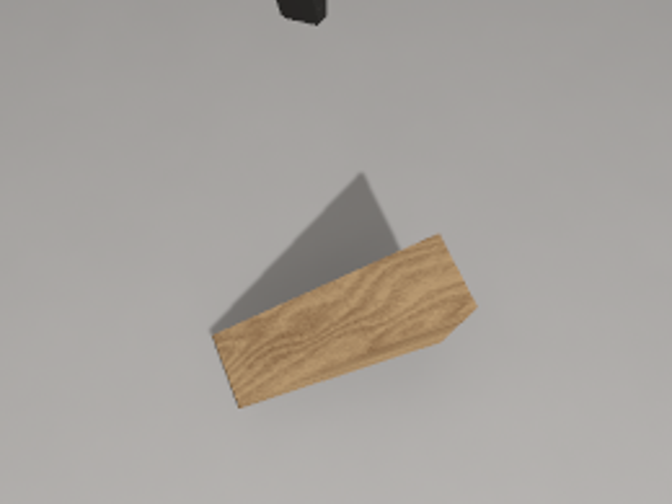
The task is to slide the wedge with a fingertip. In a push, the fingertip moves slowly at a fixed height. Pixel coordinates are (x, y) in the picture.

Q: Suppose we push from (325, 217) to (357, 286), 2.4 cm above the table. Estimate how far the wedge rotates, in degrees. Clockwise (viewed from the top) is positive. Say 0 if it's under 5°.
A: 0
